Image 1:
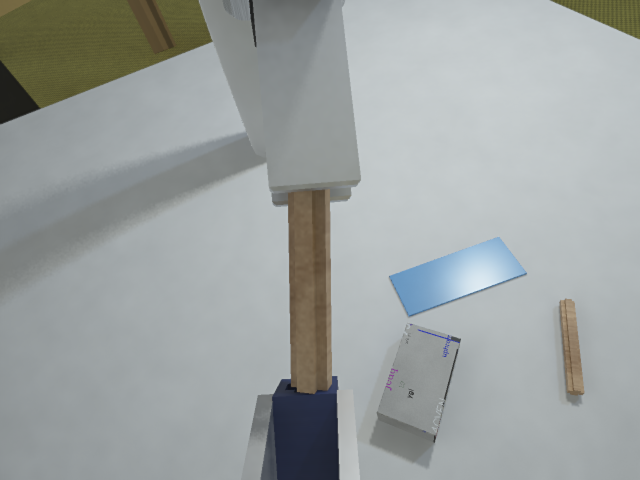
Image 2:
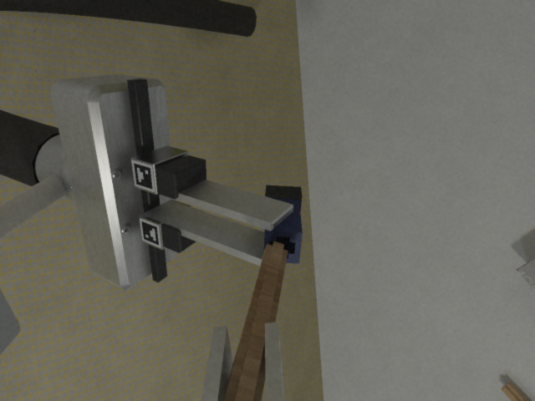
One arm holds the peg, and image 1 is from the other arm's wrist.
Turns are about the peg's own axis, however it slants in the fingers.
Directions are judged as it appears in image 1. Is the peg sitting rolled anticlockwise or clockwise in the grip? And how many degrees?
21 degrees clockwise
